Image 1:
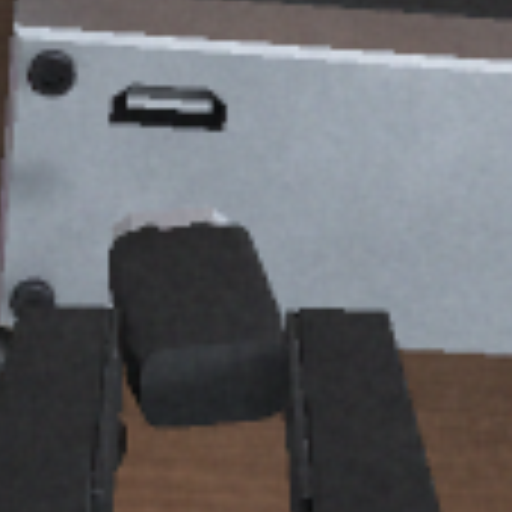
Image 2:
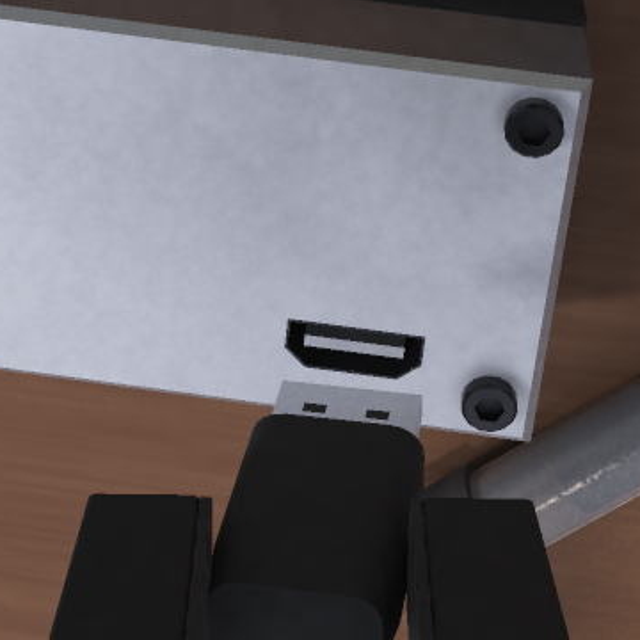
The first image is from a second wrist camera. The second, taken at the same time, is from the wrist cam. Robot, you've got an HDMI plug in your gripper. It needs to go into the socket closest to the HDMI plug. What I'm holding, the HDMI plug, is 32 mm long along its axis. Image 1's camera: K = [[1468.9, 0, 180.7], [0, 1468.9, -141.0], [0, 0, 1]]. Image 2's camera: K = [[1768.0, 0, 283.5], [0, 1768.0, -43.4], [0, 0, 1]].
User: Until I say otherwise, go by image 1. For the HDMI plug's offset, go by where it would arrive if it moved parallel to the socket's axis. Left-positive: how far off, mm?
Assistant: 1.2 mm
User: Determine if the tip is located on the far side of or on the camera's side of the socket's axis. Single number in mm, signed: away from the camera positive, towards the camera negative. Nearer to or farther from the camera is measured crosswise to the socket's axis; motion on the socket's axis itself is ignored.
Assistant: +5.9
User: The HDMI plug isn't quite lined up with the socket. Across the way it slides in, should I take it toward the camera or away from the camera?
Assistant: toward
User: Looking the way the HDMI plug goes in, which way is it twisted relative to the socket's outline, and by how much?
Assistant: Counterclockwise, 6°
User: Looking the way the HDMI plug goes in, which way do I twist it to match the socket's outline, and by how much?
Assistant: Clockwise, 6°
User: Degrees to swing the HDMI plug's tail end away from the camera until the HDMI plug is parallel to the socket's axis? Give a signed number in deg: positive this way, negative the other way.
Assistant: +1
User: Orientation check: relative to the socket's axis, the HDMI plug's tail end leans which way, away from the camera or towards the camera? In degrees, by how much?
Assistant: Towards, 1°
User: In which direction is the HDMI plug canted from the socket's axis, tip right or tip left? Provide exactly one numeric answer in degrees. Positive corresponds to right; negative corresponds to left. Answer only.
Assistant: -6
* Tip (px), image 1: (169, 225)
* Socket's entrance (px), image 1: (168, 107)
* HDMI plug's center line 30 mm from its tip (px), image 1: (211, 371)
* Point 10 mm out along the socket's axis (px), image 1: (172, 142)
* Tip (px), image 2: (352, 405)
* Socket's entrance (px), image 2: (353, 350)
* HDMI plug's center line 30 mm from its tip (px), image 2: (299, 614)
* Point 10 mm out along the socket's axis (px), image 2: (348, 401)
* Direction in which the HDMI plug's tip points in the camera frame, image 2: [0.18, -0.35, 0.92]
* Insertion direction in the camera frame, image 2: [0.09, -0.33, 0.94]
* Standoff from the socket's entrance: 19.7 mm
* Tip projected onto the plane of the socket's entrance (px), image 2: (361, 303)
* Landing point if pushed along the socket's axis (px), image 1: (163, 148)
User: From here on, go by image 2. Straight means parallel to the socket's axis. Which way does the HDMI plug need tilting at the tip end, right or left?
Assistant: Left
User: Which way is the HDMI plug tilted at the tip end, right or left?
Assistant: Right
